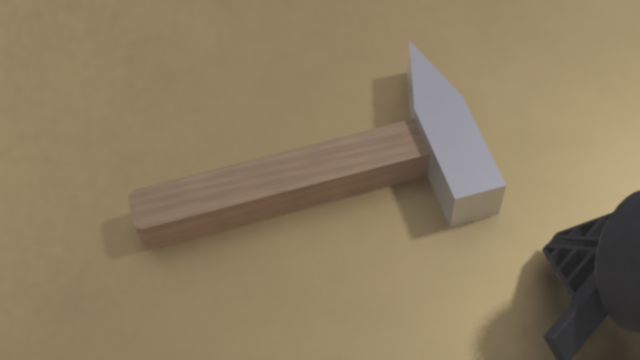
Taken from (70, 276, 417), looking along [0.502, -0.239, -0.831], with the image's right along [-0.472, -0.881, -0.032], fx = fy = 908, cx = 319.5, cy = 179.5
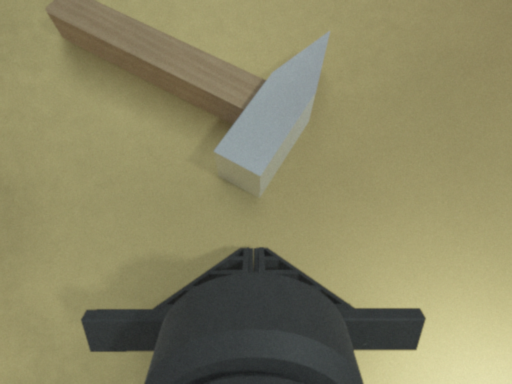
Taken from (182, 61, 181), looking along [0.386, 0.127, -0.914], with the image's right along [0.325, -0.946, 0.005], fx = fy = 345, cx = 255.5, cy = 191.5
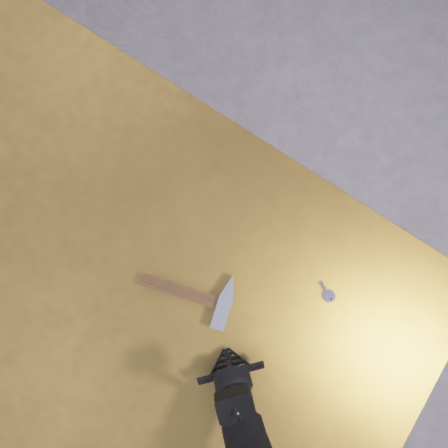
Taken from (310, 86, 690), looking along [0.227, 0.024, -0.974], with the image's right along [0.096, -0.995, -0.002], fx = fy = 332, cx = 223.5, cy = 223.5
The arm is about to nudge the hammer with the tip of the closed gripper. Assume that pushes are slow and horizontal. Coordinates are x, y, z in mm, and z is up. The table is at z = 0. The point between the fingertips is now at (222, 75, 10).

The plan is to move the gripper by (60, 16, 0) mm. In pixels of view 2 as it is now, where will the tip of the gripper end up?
(261, 146)

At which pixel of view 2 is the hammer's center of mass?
(265, 112)

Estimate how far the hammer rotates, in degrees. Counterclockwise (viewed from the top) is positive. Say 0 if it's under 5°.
0

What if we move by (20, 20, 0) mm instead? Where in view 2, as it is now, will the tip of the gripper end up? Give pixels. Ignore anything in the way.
(231, 204)

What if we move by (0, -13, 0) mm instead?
(279, 260)

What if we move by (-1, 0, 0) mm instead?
(253, 253)

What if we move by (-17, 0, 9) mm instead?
(242, 280)
